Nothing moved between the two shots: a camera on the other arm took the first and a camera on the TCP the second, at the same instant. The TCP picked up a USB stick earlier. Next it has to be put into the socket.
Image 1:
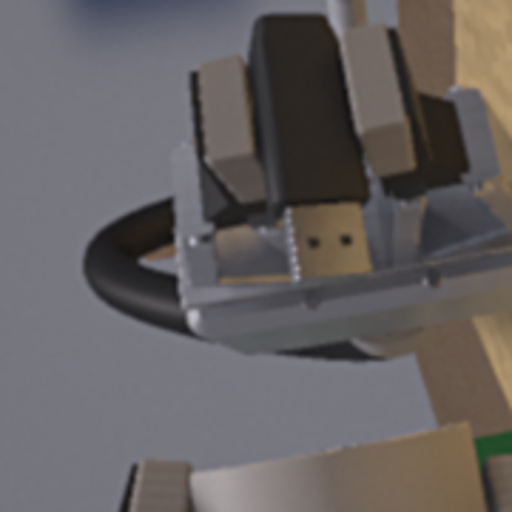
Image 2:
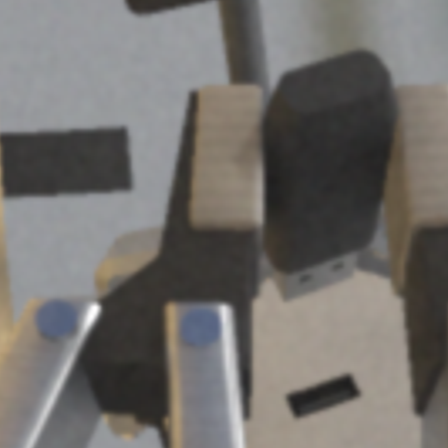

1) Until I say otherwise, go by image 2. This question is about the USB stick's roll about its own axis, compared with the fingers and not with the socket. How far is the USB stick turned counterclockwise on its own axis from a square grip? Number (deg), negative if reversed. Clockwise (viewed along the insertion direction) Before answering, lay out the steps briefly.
Across its leading end, its midline runs from (278, 292) to (347, 266)
Square in the fingers, that would run from (275, 279) to (351, 279)
So it's rolled about 23° counterclockwise
Final answer: 23

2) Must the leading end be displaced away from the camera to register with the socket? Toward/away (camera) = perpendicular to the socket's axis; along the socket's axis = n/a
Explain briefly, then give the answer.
Image 2: leading end at (313, 279), socket at (323, 395)
Image 1: leading end at (332, 280), socket at (346, 446)
Let g be the gap along the axis, d the offset away from image 2's camera, and s the offset to the right in image 2
s ≈ -5.9 mm
In image 2 it looks 17.8 mm out along the axis: 0.41 g + 0.91 d + 0.04 s = 17.8
In image 1 it looks 25.9 mm out along the axis: 1.0 g = 25.9
Solving: g = 25.9 mm, d = 8.2 mm
Final answer: No

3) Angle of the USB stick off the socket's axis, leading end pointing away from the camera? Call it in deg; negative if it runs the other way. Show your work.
If it were straight, the USB stick would be seen about 31° from end-on
It's seen about 30° from end-on
Its tail end leans 31 - 30 = 1° toward the camera, so its leading end points away from the camera
Final answer: 1

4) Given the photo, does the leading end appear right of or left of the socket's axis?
Left

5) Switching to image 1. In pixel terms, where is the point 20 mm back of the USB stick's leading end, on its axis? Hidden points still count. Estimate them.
(313, 162)

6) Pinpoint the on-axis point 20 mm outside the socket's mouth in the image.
(324, 329)

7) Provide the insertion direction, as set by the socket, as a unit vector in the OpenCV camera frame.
[0.17, 0.94, -0.29]

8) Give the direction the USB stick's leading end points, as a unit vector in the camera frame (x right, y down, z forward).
[0.14, 0.95, -0.29]

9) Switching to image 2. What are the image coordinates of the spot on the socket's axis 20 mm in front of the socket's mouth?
(336, 347)

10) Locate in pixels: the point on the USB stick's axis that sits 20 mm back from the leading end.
(321, 209)

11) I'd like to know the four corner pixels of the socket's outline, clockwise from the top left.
(283, 395), (350, 372), (362, 396), (295, 419)

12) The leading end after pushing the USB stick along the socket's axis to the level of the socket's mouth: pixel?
(299, 350)

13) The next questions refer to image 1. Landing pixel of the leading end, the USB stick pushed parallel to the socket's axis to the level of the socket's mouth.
(364, 443)
